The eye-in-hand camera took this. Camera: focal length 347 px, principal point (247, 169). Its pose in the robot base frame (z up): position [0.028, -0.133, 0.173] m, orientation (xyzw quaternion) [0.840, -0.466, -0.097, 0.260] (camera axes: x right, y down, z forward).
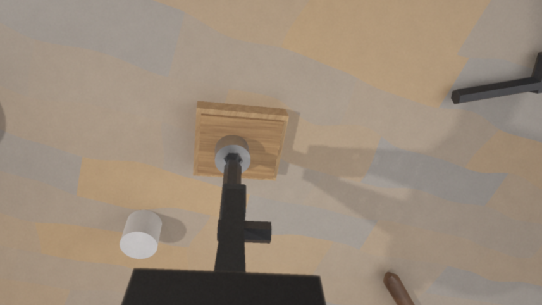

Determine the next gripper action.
Tilt the held Allen key's tail end 4.7° right, pivoting on its tip. Turn it 3.9° clockwise, as seen from its tail end. Then push it straight in.

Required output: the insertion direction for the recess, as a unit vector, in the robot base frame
[0.00, 0.00, -1.00]

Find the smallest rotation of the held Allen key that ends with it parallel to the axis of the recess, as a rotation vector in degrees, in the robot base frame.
[3, 4, 0]
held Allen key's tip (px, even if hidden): (233, 165)
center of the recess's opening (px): (232, 160)
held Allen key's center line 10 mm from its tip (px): (232, 177)
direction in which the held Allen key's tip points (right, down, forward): [0.00, -0.55, 0.83]

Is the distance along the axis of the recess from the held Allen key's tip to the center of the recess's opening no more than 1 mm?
no
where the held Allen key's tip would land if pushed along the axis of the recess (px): (232, 160)
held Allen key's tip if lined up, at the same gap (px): (233, 165)
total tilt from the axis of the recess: 4.9°
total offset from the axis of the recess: 0.1 mm
